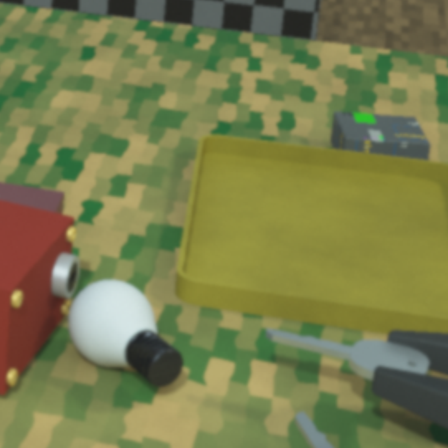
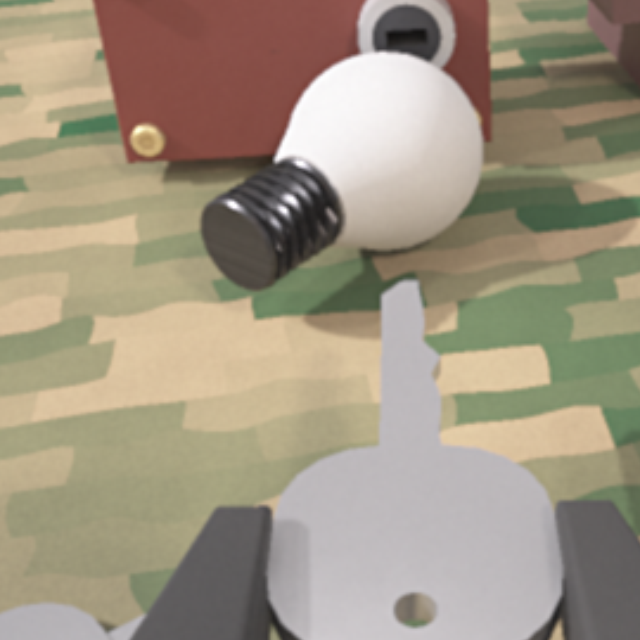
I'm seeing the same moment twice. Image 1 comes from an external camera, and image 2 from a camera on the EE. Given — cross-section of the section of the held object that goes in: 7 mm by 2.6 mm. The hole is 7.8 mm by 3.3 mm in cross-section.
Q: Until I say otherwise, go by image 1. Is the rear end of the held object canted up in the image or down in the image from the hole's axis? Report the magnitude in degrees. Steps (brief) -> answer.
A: Tip at (266, 332)
50 mm back along its center line: (400, 365)
If it were straight, that would be at (400, 365)
The difference has a component of 0.0 px down in the image
At about 2.68 px/mm, that's 0.0 / 2.68 = 0.0 mm
Its rear end leans asin(0.0 / 50) = 0° that way
Final answer: 0 degrees
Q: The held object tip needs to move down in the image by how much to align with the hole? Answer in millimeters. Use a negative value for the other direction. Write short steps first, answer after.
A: Tip at (266, 332), hole at (72, 277)
Gap along the axis ≈ 79.8 mm
Pushed straight in, it lands at (71, 283)
Its miss has a component of 6.4 px down in the image
Scale that way ≈ 2.44 px/mm
Offset = 6.4 / 2.44 = 2.6 mm
Final answer: -2.6
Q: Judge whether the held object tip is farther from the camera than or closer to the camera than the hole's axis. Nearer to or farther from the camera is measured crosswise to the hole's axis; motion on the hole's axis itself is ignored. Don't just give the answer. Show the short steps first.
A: Image 1: tip at (266, 332), hole at (72, 277)
Image 2: tip at (409, 289), hole at (406, 37)
Let g be the gap along the axis, d the offset away from image 1's camera, and s the offset downward in image 1
s ≈ 2.6 mm
In image 1 it looks 77.2 mm out along the axis: 0.96 g + 0.26 d = 77.2
In image 2 it looks -0.3 mm across the axis (right is positive): 0.9 d - 0.44 s = -0.3
Solving: g = 80.2 mm, d = 0.9 mm
Final answer: farther
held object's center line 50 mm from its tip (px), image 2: (415, 589)
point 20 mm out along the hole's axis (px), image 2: (407, 81)
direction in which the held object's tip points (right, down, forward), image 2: [-0.01, -0.54, 0.84]
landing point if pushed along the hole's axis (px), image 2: (405, 51)
